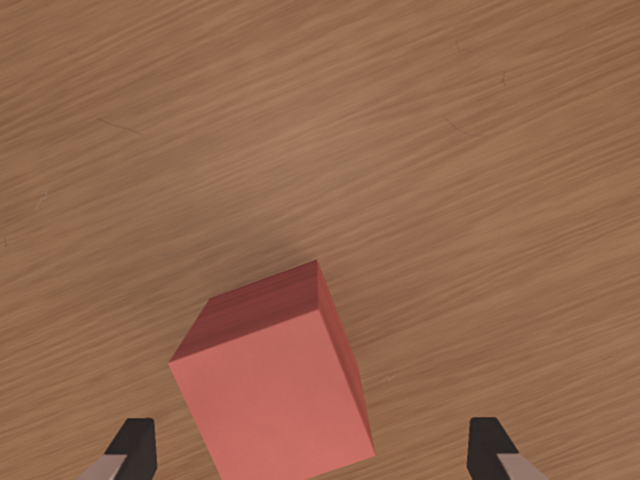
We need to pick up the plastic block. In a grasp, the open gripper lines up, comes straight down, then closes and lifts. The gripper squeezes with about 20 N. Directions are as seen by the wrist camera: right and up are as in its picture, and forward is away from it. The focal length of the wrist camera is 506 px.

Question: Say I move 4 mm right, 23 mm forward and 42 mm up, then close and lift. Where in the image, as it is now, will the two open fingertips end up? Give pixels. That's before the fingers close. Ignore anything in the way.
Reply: (196, 259) and (456, 259)

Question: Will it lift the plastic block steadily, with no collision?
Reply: No
